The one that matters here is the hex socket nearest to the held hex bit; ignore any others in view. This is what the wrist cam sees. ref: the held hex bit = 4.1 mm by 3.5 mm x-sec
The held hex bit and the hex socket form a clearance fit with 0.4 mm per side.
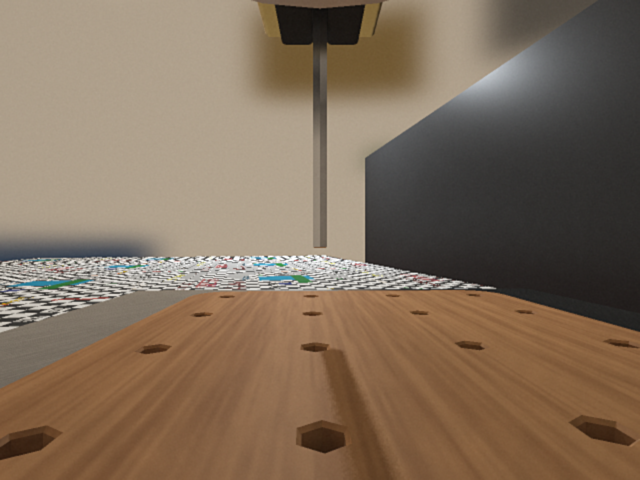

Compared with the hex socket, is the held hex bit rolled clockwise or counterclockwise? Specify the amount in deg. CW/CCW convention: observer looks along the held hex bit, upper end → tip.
Unclear from this view: probably between 24 degrees clockwise and 5 degrees counterclockwise. A closer look or another angle would help.
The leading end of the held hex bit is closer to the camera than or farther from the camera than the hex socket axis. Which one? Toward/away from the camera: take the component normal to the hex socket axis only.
Closer
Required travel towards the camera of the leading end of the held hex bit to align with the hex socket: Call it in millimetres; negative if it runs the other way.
-2.4
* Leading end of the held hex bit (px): (319, 247)
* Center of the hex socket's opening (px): (312, 313)
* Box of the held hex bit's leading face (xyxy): [312, 247, 327, 247]
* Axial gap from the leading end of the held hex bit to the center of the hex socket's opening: 17.0 mm
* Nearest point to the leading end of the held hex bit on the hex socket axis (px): (312, 247)
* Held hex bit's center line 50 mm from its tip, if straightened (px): (319, 47)
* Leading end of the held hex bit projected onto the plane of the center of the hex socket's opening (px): (319, 315)
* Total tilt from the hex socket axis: 0 degrees
